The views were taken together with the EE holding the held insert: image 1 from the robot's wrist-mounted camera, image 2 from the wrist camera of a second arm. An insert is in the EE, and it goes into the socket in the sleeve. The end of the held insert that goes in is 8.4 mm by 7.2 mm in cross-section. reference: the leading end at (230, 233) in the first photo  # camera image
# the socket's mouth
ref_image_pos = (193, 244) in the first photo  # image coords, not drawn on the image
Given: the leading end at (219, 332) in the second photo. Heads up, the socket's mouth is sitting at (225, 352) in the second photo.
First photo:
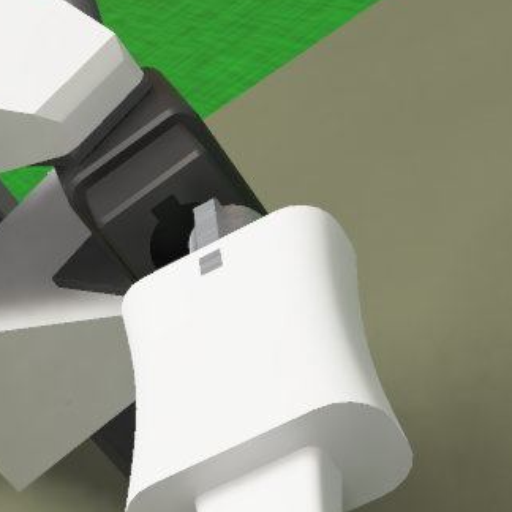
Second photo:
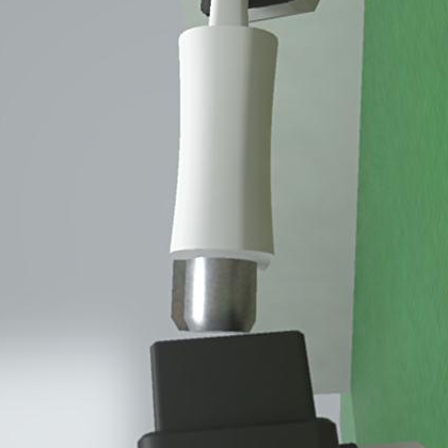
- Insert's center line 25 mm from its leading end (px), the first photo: (263, 457)
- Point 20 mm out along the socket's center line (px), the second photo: (206, 166)
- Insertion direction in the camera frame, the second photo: [0.09, 0.89, -0.45]
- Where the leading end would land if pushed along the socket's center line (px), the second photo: (222, 362)
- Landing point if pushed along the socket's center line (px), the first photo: (221, 220)
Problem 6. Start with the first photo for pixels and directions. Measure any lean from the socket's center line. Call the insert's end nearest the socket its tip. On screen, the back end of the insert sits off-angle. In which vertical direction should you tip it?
Up
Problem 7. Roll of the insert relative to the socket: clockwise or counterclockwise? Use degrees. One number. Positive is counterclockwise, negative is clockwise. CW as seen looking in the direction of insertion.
-1
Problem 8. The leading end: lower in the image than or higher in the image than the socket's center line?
Higher
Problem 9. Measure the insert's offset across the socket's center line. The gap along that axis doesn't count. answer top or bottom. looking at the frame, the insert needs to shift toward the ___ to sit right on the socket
bottom
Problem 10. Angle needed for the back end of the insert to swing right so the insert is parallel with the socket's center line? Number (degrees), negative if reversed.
10
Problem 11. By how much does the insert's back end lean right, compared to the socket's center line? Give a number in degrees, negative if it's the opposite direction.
-10
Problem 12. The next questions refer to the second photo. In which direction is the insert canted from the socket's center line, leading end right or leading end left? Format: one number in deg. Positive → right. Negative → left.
-8
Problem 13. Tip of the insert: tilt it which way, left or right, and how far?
8° to the right
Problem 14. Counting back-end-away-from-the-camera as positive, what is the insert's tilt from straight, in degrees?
-16 degrees
